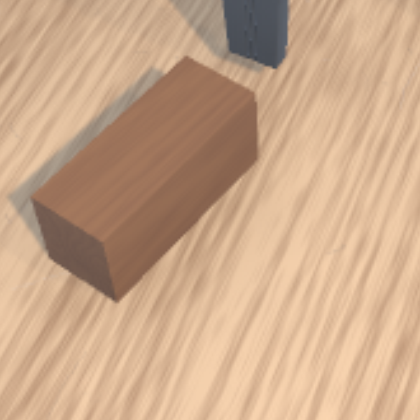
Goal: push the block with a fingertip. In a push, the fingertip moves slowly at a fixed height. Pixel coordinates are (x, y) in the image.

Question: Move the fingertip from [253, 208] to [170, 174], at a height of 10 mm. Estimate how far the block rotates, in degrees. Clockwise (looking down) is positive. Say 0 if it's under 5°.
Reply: -31
